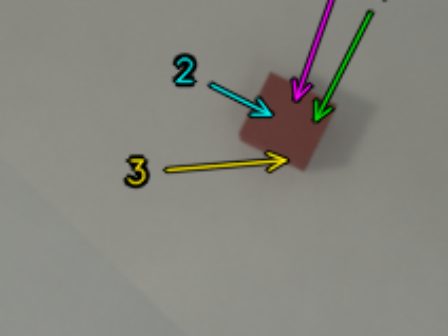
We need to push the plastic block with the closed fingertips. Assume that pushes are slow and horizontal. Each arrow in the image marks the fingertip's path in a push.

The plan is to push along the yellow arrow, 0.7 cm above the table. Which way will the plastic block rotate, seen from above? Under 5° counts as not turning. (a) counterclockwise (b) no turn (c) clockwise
a

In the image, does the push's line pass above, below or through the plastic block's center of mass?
Below it

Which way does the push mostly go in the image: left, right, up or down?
right
